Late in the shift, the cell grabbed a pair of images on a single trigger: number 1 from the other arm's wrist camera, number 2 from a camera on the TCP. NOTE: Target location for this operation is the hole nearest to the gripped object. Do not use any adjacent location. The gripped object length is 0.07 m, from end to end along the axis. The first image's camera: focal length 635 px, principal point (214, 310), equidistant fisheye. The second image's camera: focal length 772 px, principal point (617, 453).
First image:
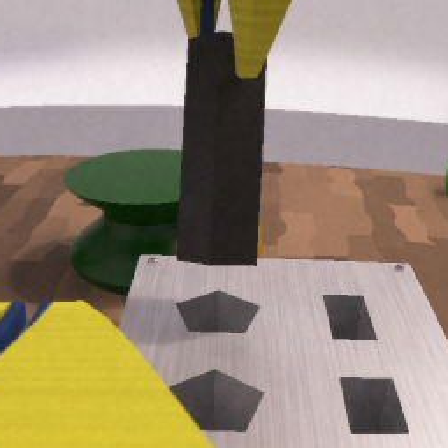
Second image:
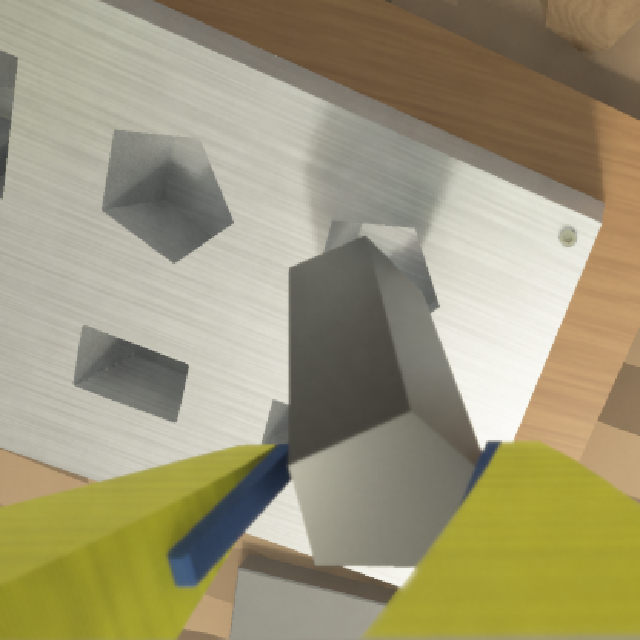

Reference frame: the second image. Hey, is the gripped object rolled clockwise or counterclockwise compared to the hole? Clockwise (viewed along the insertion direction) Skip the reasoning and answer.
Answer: Counterclockwise

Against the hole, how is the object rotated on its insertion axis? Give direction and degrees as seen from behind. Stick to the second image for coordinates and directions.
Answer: Anticlockwise 24°

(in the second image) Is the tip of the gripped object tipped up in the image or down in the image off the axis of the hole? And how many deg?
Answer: 10° up

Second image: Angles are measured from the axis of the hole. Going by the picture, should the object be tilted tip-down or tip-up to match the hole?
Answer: tip-down

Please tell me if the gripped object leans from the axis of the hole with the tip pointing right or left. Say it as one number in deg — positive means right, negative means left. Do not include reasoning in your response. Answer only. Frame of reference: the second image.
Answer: -19

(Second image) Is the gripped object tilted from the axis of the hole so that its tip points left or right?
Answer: Left

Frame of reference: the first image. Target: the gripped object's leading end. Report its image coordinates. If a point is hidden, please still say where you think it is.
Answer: (218, 262)

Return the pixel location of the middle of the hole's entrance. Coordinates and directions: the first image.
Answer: (217, 312)

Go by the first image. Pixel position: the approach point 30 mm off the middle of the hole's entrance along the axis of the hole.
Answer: (219, 227)

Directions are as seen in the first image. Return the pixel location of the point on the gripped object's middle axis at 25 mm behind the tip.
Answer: (222, 182)

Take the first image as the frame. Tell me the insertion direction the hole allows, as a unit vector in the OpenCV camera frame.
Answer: [-0.02, 0.86, 0.51]

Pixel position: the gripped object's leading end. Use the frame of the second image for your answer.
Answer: (354, 299)

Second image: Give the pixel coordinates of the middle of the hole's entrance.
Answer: (375, 280)

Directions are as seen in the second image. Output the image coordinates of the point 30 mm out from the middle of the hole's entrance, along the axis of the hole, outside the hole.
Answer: (328, 311)

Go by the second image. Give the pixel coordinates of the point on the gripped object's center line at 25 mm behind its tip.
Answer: (364, 352)

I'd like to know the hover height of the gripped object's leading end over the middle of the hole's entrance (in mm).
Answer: 17.8

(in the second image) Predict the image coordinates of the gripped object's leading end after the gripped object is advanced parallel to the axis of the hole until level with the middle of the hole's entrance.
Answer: (380, 282)

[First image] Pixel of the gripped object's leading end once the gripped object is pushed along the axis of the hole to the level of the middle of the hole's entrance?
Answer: (217, 310)

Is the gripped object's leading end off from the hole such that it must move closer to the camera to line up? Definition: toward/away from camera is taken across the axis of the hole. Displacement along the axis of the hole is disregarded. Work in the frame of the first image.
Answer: Yes

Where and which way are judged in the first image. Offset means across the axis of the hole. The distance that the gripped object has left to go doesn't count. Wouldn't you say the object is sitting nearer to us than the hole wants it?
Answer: No
